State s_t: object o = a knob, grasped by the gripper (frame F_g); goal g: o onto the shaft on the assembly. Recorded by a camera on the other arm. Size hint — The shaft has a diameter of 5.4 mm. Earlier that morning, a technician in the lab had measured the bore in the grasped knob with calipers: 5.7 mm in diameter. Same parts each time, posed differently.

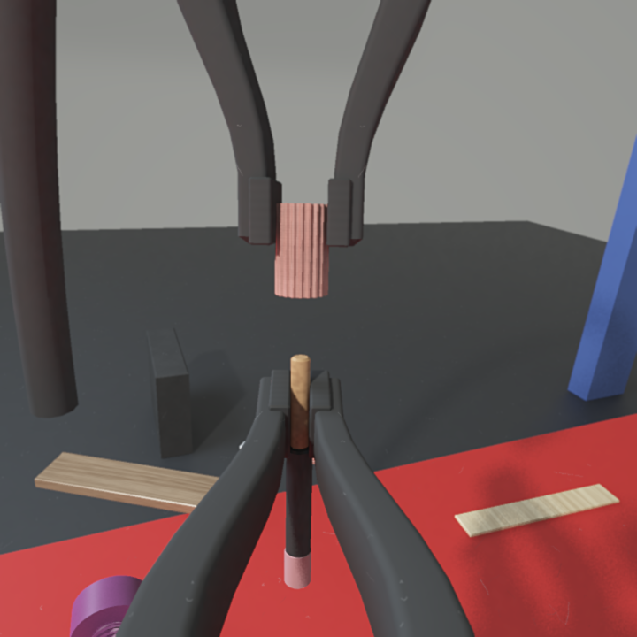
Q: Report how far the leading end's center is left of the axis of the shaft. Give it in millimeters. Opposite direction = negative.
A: 0.0
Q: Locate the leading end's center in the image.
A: (301, 293)
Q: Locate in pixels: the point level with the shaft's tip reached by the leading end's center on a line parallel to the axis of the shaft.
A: (300, 356)
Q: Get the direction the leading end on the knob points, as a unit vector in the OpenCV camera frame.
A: [-0.02, 0.98, 0.20]
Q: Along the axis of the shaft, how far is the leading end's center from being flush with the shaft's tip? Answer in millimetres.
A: 17.9 mm

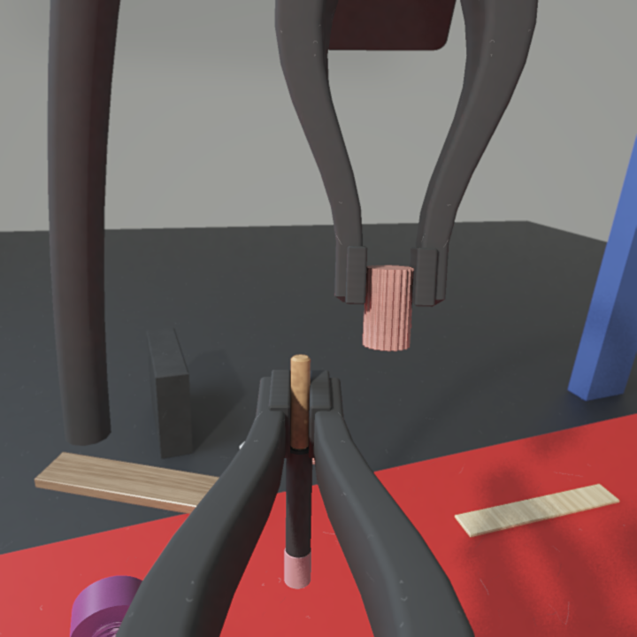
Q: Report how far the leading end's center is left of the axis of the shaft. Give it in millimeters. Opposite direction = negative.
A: -25.0
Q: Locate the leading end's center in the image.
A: (386, 344)
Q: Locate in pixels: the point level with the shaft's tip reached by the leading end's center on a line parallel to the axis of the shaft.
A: (386, 345)
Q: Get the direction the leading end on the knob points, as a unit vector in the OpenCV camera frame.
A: [-0.02, 0.98, 0.20]
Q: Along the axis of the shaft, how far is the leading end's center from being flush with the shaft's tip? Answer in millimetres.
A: 0.2 mm

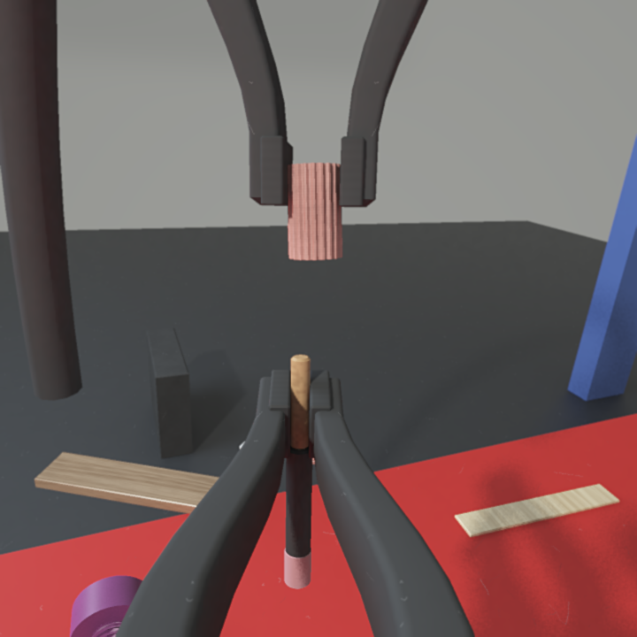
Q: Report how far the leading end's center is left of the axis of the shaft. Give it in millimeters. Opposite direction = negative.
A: -3.7
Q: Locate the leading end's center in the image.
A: (315, 257)
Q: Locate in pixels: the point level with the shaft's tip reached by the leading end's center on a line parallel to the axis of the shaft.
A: (313, 356)
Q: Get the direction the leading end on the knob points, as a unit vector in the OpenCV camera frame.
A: [0.02, 0.98, 0.21]
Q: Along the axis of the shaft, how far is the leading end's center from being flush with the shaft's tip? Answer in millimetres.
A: 27.8 mm

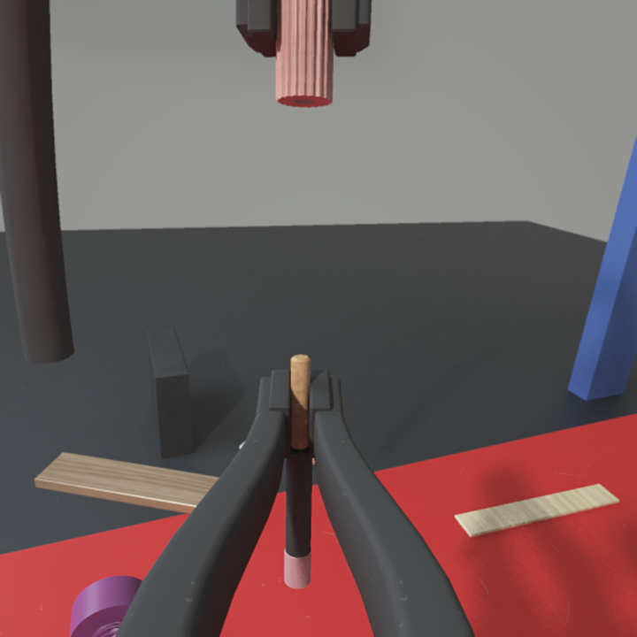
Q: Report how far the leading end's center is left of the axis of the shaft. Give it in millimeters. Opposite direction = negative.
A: 0.0
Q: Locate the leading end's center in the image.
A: (304, 101)
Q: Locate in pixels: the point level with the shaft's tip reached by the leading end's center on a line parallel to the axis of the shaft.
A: (300, 356)
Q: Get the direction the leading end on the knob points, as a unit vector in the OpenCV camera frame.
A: [-0.02, 0.98, 0.20]
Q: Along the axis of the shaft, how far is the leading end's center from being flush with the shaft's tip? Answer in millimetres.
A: 67.3 mm

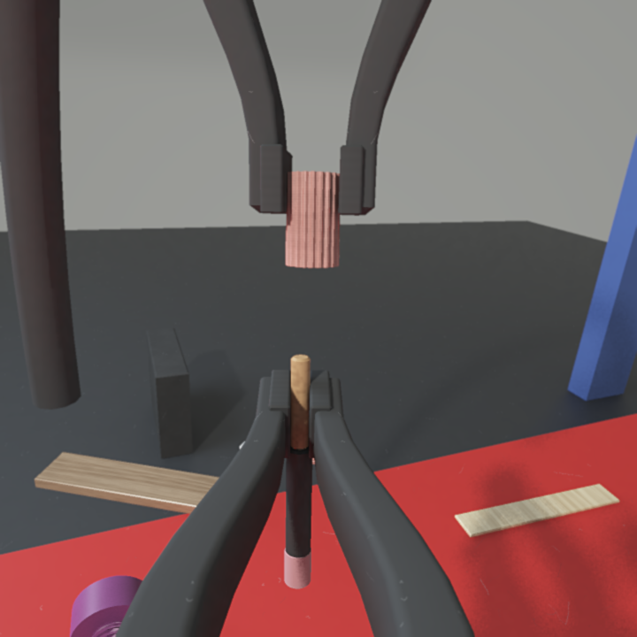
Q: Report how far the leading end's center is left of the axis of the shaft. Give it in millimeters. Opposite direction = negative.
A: -2.8
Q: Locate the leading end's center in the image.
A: (312, 265)
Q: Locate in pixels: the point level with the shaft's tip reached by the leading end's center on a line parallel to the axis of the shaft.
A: (310, 356)
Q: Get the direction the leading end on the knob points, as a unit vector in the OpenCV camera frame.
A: [-0.02, 0.98, 0.20]
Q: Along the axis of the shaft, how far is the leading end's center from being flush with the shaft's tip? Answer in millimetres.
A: 25.8 mm
